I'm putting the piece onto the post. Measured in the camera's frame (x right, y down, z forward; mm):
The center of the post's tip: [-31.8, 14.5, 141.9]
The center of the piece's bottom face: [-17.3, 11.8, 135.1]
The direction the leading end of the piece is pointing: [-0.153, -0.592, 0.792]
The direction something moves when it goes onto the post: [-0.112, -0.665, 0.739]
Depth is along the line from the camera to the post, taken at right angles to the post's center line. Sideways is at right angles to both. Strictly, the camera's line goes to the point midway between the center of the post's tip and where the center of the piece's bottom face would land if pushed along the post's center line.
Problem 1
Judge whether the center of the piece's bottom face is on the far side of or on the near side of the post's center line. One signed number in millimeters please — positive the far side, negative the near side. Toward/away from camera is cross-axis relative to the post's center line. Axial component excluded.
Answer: -8.4

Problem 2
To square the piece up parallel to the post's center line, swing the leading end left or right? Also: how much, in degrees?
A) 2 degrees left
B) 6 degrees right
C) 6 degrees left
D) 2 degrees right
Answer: D

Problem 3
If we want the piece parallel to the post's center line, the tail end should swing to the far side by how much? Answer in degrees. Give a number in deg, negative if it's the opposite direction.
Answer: 5

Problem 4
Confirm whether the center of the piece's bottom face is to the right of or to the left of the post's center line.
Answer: right
